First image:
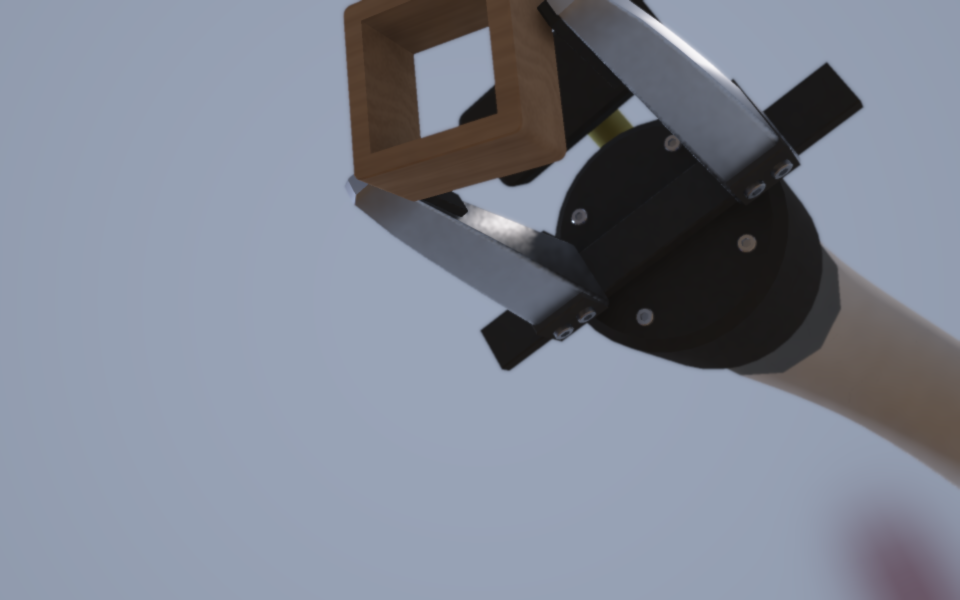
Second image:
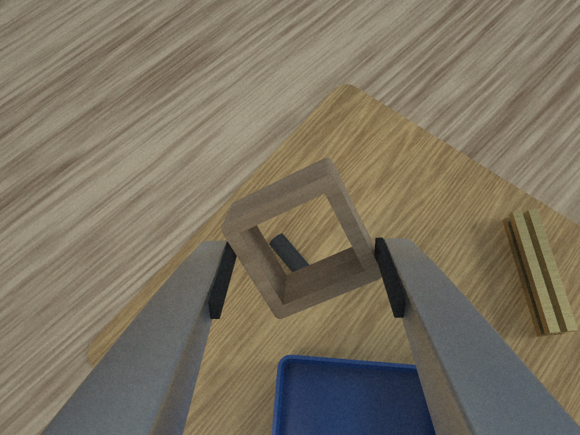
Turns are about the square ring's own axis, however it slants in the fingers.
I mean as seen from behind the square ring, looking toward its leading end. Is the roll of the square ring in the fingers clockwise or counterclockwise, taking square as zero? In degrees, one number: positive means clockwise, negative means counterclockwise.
-26

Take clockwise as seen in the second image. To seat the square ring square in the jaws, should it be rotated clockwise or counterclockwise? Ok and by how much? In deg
Clockwise, 26°
